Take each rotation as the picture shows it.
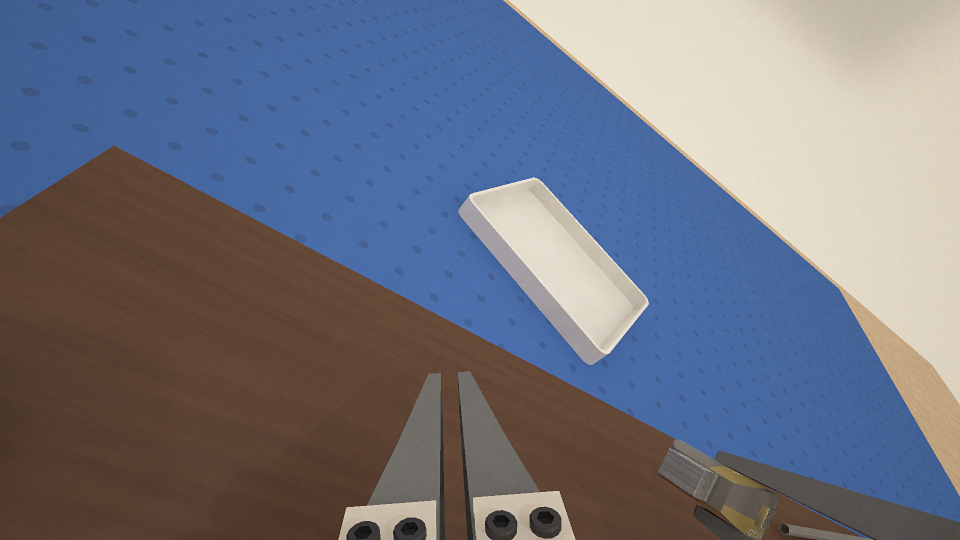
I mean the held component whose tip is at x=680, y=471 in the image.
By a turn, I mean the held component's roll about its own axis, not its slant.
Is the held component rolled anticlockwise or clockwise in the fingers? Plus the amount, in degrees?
clockwise, 4°
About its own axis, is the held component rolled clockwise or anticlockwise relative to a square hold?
clockwise
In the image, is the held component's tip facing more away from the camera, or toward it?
toward
